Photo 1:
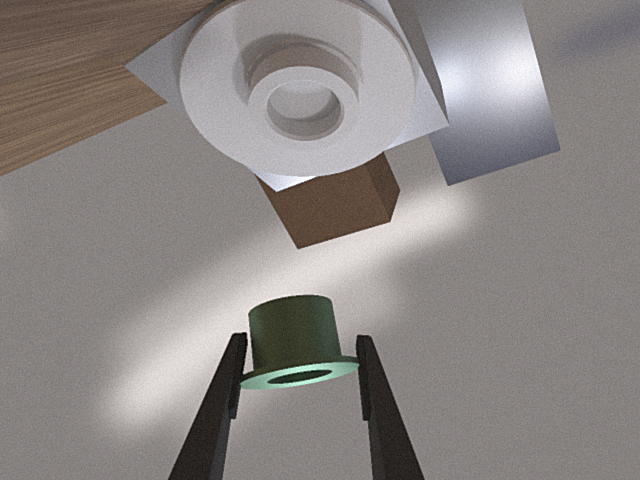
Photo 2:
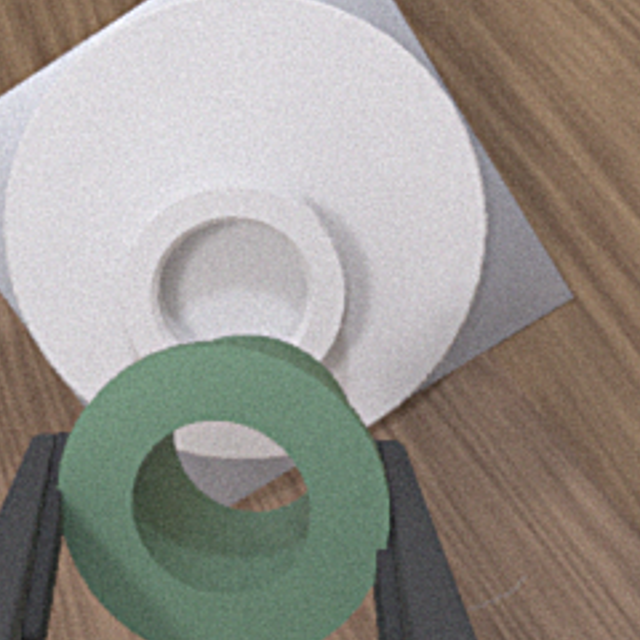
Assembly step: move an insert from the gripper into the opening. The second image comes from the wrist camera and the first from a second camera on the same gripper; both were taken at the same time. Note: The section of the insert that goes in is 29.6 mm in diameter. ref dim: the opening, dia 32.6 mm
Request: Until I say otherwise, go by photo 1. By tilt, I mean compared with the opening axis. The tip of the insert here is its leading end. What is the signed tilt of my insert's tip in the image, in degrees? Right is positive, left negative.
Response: -10°

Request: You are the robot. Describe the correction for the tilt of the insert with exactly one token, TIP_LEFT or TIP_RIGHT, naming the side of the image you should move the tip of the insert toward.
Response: TIP_RIGHT

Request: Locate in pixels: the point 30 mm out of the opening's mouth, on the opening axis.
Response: x=301, y=167

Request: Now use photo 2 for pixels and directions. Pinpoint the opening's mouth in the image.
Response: x=232, y=296

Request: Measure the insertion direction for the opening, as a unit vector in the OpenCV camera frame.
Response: [-0.03, -0.20, 0.98]

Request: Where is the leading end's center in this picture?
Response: x=250, y=437

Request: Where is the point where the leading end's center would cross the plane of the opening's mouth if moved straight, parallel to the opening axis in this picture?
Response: x=244, y=265

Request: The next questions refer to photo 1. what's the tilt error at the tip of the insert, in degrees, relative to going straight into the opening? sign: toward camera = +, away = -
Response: +3°

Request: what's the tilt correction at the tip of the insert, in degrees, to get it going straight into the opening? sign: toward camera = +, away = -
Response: -3°

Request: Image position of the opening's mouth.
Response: x=303, y=112

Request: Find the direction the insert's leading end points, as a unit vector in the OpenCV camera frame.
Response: [-0.16, -0.89, 0.43]

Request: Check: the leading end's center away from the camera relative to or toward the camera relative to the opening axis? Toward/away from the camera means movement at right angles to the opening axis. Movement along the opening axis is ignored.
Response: Away

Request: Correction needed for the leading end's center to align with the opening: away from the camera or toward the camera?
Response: Toward

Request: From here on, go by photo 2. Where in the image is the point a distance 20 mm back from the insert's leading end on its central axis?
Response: x=224, y=497

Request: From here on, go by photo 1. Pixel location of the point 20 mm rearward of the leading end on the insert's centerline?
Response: x=298, y=367

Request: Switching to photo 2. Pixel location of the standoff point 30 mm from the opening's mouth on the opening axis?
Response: x=232, y=343

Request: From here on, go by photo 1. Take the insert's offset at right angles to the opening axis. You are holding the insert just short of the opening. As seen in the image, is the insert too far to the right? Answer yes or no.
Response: No

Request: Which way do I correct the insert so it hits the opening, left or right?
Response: right

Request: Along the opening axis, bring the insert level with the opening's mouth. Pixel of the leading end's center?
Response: x=298, y=124

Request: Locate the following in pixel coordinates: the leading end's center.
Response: x=290, y=309
